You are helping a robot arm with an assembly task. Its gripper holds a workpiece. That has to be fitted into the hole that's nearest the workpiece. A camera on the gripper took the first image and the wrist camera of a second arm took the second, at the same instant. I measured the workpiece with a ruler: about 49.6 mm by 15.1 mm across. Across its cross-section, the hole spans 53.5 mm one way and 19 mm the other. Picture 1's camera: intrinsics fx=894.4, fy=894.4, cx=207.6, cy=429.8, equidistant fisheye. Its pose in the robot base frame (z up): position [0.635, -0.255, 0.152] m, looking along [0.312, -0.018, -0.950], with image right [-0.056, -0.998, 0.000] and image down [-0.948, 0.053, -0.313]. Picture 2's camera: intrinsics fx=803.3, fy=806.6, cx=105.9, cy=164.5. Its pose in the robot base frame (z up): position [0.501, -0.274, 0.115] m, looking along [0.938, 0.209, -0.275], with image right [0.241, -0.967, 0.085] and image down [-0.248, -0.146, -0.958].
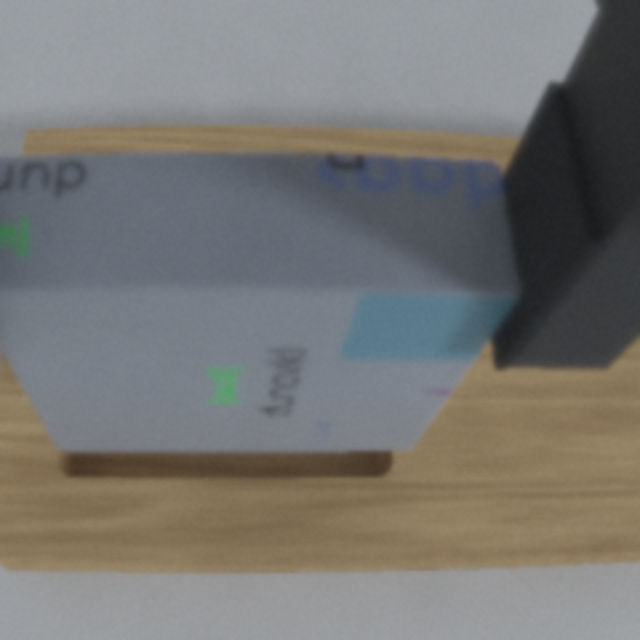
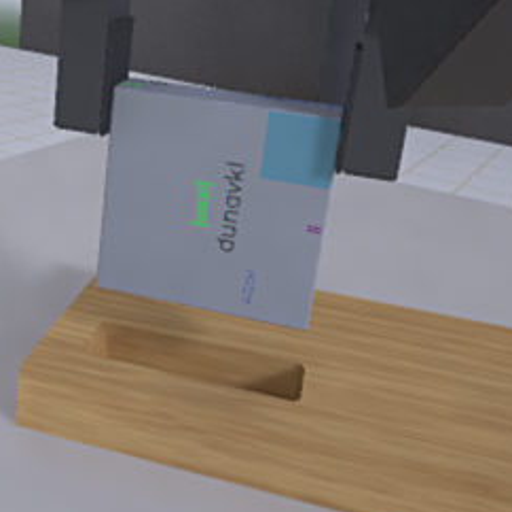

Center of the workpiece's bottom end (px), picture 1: (234, 400)
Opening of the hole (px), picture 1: (225, 420)
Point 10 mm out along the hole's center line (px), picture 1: (226, 399)
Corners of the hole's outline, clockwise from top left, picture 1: (63, 366), (386, 366), (393, 477), (56, 477)
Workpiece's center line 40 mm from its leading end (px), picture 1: (245, 260)
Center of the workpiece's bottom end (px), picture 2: (203, 295)
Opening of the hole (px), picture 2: (193, 358)
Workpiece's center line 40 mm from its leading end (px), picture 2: (224, 132)
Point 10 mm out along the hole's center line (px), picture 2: (198, 321)
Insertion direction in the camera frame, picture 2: [-0.09, 0.96, 0.27]
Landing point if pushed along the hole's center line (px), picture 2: (194, 365)
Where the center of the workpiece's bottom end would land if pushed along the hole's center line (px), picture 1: (231, 440)
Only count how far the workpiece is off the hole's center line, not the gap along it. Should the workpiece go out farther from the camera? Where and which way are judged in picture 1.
Yes
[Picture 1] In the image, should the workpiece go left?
Yes
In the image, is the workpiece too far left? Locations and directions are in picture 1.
No
